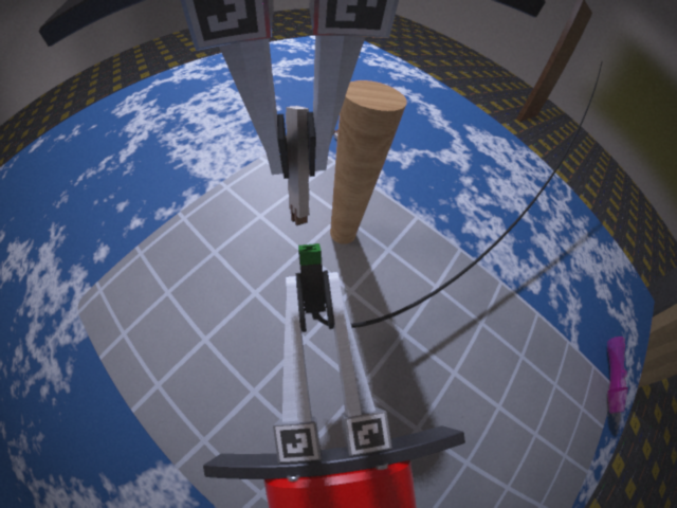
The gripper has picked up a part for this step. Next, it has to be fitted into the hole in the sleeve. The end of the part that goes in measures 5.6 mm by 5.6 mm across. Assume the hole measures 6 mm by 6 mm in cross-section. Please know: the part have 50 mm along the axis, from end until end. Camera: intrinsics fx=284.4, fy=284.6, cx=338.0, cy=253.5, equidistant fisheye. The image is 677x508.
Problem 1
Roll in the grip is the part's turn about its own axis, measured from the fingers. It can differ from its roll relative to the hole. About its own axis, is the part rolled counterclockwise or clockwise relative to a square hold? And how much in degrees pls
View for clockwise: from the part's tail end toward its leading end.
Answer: Unclear from this view: somewhere between 19° counterclockwise and 59° counterclockwise. I'd look again from closer, or from another side.
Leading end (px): [299, 221]
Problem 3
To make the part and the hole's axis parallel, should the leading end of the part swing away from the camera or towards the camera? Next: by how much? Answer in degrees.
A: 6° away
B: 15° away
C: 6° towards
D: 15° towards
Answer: D
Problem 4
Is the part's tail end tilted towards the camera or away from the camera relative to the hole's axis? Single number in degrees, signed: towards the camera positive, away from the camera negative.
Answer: +15
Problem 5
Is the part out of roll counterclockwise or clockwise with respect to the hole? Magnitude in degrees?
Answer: Can't tell exactly from this view: somewhere between 12° counterclockwise and 51° counterclockwise. I'd look again from closer, or from another side.
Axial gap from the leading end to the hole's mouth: 13 mm
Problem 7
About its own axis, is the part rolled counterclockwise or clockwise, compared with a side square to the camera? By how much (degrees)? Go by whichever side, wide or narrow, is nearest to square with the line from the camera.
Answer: Unclear from this view: probably between 5° counterclockwise and 45° counterclockwise. I'd look again from closer, or from another side.
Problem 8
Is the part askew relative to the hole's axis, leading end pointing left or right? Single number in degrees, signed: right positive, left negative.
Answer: -3
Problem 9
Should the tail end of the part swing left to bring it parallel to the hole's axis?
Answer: Yes
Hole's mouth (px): [309, 247]
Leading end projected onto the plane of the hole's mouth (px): [301, 248]
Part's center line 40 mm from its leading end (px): [297, 131]
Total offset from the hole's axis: 3 mm
